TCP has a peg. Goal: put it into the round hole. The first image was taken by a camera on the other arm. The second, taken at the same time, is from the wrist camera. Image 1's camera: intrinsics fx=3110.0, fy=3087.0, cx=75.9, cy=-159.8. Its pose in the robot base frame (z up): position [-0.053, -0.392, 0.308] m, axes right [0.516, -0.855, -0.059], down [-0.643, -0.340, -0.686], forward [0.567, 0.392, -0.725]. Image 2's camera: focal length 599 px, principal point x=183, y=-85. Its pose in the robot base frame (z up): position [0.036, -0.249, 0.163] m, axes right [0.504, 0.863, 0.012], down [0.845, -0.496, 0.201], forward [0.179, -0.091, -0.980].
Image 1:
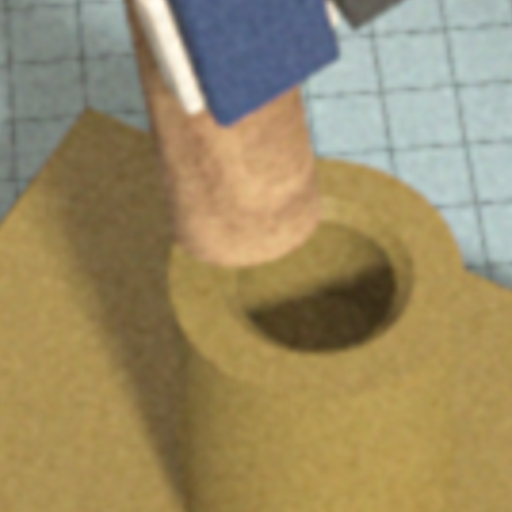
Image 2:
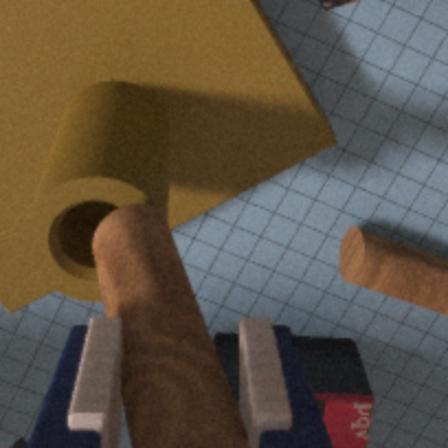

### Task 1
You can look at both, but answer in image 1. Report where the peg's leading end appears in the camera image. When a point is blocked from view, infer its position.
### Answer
x=246, y=214
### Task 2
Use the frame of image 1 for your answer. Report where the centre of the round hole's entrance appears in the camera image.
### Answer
x=316, y=273
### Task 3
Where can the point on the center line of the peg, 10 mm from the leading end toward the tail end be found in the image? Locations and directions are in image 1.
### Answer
x=230, y=135
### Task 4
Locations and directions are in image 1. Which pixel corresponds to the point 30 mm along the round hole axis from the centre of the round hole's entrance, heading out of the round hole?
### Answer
x=315, y=81
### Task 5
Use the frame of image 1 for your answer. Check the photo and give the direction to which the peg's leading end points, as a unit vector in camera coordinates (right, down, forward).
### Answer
[0.18, 0.83, 0.52]
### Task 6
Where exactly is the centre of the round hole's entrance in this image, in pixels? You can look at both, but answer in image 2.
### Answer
x=95, y=240
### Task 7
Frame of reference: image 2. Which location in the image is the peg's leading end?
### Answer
x=131, y=238
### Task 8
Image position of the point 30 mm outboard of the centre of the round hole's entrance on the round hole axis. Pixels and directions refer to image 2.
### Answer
x=69, y=386
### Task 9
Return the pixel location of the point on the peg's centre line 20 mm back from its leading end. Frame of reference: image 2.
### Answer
x=156, y=325
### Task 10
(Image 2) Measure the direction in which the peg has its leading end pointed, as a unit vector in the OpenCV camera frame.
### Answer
[-0.28, -0.20, 0.94]
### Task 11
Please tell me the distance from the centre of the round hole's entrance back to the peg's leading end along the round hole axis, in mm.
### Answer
3.5
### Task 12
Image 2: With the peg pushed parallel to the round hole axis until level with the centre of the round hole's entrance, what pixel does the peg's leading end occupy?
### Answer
x=132, y=225
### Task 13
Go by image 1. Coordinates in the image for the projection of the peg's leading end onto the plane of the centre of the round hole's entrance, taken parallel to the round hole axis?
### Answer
x=246, y=235
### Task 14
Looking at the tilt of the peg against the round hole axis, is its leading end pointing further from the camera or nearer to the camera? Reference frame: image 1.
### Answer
Nearer
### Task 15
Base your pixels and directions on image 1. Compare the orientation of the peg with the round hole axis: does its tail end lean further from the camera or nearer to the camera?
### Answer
Further
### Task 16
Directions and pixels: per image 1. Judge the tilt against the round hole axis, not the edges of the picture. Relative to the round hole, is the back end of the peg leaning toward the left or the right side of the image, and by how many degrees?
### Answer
Toward the left side, 7 degrees
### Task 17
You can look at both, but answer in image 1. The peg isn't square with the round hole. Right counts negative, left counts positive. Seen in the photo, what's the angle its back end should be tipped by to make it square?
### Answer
-7°
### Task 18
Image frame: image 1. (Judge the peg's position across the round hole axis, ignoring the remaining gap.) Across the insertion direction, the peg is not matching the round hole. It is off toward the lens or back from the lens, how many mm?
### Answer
Back from the lens, 4.7 mm.
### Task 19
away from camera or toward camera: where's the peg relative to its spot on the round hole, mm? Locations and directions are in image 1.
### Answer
away from camera, 4.7 mm
